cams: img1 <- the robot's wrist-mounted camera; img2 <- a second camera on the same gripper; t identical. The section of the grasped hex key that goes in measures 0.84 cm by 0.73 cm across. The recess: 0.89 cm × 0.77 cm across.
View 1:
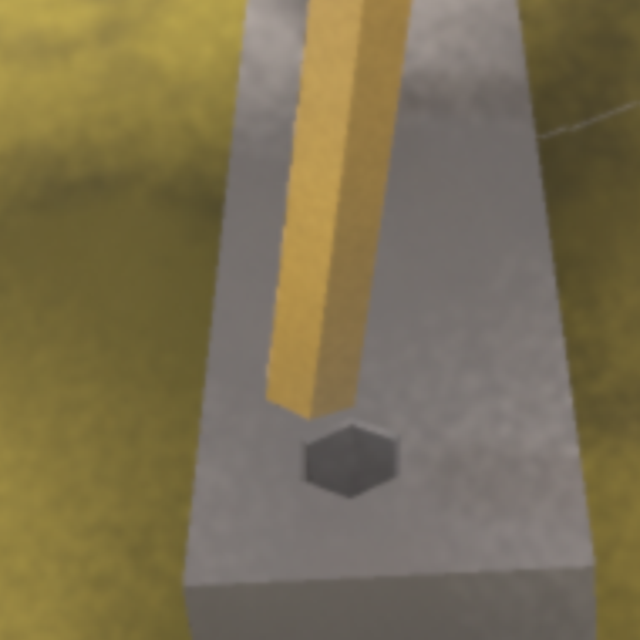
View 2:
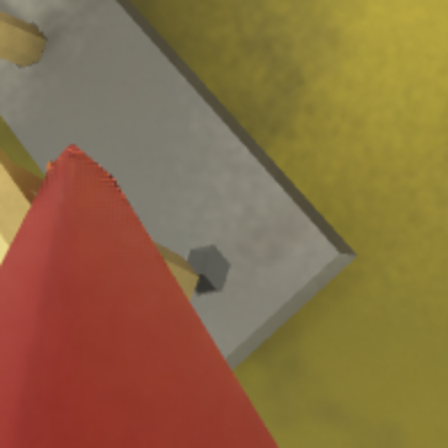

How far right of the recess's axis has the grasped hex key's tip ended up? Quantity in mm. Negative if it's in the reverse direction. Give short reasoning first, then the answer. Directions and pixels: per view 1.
Tip at (310, 390), recess at (350, 457)
Gap along the axis ≈ 8.3 mm
Pushed straight in, it lands at (318, 464)
Its miss has a component of 33.0 px left
Scale that way ≈ 11.66 px/mm
Offset = 33.0 / 11.66 = 2.8 mm
So: -2.8
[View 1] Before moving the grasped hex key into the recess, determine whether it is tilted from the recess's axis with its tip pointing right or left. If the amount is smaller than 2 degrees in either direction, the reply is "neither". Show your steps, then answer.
Tip at (310, 390)
30 mm back along its center line: (349, 85)
If it were straight, that would be at (277, 88)
The difference has a component of 71.7 px right
At about 13.29 px/mm, that's 71.7 / 13.29 = 5.4 mm
Its rear end leans asin(5.4 / 30) = 10° that way, so its tip points left
So: Left
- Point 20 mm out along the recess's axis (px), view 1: (333, 273)
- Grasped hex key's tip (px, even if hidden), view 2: (175, 282)
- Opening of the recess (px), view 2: (204, 269)
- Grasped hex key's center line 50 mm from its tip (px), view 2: (49, 222)
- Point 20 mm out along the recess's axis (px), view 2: (153, 266)
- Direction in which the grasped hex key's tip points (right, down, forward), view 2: [0.36, 0.30, 0.88]
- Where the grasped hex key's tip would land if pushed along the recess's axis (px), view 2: (195, 282)
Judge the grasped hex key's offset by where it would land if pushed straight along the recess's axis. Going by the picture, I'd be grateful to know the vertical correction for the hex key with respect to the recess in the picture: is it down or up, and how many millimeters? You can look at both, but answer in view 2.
Up, 2.4 mm
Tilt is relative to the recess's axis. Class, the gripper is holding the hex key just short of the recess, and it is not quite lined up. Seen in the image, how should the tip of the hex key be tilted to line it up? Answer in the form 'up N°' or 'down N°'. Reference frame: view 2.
up 8°
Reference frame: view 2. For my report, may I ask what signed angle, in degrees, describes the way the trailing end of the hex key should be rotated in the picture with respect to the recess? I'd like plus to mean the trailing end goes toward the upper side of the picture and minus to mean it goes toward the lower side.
-8°
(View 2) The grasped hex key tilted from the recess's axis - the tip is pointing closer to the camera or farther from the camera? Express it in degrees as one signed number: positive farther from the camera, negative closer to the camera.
+7
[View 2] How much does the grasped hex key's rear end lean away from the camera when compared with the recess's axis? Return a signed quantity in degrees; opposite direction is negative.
-7
